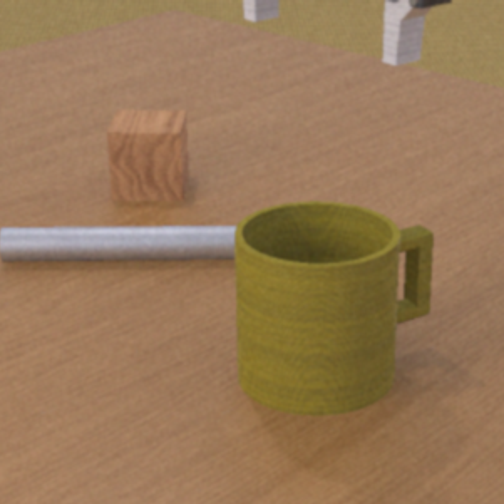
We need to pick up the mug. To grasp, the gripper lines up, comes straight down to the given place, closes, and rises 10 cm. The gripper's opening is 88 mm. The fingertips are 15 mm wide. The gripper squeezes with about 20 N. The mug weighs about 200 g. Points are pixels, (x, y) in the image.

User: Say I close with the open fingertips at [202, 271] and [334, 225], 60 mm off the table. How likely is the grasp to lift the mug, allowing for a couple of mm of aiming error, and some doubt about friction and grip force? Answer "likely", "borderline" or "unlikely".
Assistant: unlikely
